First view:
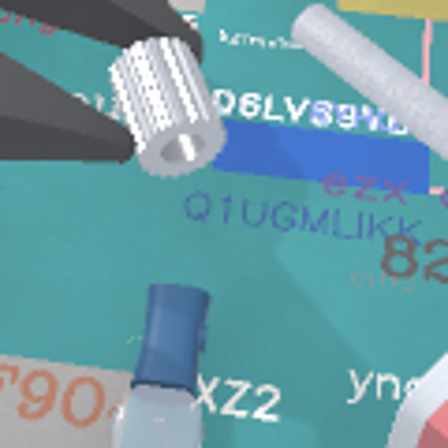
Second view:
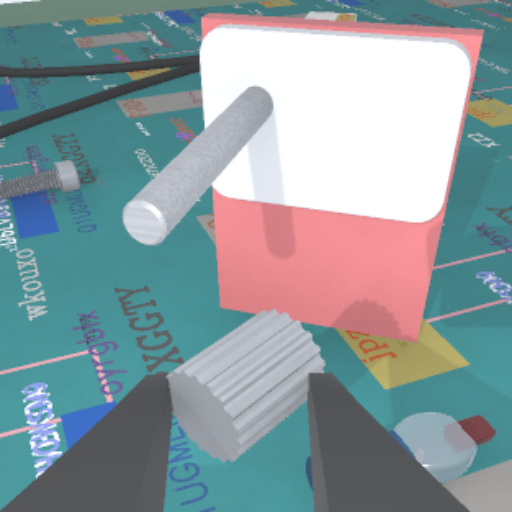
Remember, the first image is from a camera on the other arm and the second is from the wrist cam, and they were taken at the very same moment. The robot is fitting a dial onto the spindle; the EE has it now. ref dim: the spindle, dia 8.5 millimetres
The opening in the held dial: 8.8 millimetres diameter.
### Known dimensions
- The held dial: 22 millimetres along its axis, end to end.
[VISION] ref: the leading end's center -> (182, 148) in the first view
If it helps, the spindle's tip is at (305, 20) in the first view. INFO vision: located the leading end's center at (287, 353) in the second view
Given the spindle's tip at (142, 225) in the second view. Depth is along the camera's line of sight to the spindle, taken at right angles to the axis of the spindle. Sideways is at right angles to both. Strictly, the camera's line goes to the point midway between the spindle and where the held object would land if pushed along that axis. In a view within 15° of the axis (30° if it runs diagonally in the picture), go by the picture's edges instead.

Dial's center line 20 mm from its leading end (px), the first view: (153, 73)
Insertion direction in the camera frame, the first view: [0.66, 0.59, -0.47]
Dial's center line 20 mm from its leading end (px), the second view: (208, 412)
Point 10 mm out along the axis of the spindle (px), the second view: (116, 253)
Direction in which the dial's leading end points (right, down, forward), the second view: [0.67, -0.53, 0.52]
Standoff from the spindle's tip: 3.9 mm
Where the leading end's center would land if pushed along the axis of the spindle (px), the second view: (292, 340)
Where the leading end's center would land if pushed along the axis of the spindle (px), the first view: (196, 160)

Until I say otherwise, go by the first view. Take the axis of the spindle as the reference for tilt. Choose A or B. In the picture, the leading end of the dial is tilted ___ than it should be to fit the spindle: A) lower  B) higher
A

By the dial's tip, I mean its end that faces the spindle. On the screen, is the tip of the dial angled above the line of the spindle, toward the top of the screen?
No

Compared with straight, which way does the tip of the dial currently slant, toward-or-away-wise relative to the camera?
Toward the camera

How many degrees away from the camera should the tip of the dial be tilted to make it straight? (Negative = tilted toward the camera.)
13°
